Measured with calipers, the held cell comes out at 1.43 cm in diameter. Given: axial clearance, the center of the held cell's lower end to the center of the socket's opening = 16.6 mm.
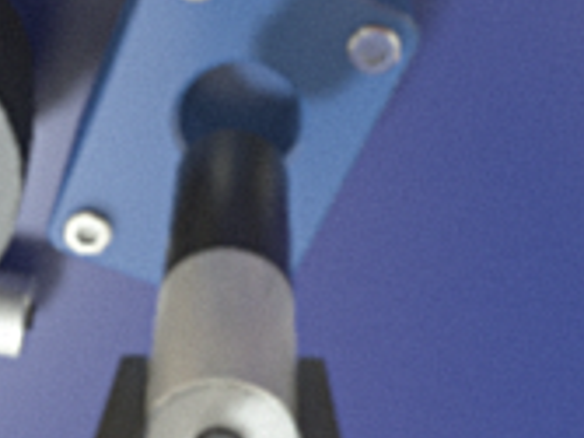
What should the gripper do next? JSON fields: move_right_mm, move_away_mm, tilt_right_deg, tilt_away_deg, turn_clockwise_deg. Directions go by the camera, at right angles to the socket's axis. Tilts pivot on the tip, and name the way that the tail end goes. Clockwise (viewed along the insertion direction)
{"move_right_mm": 0.7, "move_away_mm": 0.4, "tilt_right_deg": 0, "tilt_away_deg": 0, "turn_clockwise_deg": 0}
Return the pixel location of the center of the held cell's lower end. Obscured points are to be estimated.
x=232, y=179
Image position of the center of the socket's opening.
x=240, y=123
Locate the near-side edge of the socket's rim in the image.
x=242, y=64
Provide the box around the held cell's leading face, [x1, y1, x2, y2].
[174, 127, 289, 228]
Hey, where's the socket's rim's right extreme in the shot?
x=303, y=126
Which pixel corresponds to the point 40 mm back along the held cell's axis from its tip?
x=222, y=377
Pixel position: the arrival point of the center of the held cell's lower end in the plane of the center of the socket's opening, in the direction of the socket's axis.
x=234, y=120
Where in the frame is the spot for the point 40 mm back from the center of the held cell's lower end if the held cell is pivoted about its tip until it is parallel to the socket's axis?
x=222, y=378
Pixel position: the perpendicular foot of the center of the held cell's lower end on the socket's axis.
x=237, y=182
